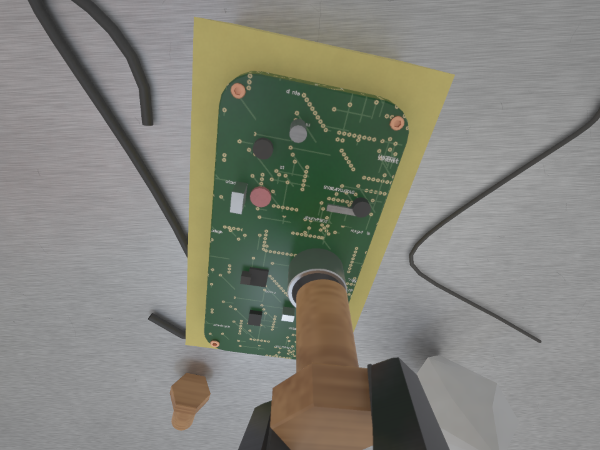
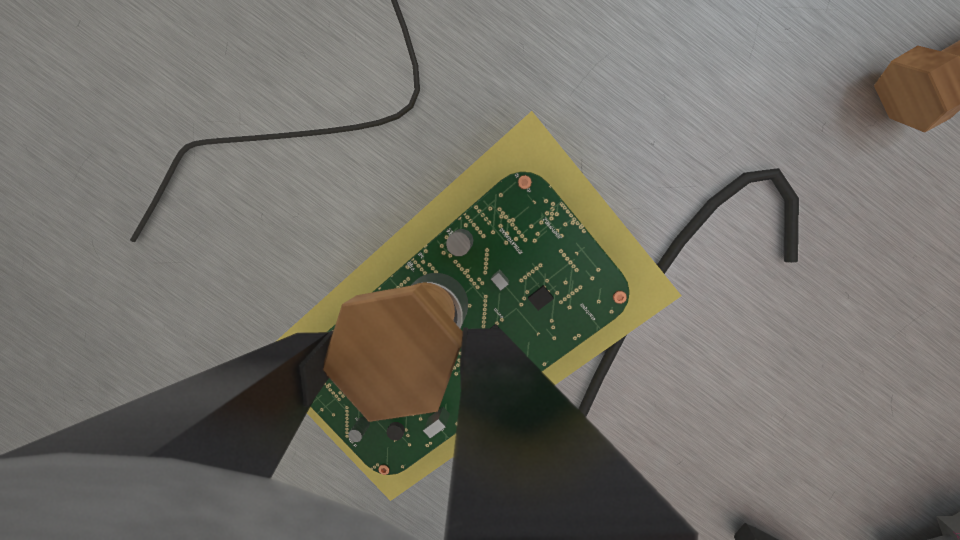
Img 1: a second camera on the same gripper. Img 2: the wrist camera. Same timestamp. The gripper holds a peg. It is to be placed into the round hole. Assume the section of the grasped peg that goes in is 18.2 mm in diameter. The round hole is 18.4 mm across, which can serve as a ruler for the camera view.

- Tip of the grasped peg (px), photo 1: x=321, y=297
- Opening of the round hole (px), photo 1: x=317, y=293
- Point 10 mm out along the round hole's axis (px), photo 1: x=318, y=313
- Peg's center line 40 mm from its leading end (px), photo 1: x=331, y=415
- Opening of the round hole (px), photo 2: x=428, y=315
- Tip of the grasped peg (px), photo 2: x=425, y=311
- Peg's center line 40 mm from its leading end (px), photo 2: x=394, y=352
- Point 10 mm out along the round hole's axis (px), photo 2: x=421, y=326
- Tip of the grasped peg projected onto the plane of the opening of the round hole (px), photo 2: x=426, y=310
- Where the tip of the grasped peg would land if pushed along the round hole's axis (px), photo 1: x=321, y=295
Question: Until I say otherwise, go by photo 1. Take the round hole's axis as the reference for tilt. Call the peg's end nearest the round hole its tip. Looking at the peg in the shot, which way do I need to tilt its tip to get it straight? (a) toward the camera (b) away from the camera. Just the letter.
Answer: b
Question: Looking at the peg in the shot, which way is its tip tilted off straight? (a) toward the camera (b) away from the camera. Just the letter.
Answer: a
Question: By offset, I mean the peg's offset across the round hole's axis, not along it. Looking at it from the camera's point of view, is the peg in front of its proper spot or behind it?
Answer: behind
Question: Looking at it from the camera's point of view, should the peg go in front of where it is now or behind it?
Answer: front
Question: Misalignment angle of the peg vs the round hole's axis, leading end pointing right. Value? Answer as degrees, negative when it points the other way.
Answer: 0
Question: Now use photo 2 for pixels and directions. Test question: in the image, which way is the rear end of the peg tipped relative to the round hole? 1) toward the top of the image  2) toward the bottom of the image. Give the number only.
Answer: 1
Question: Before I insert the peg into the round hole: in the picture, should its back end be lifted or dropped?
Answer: Dropped
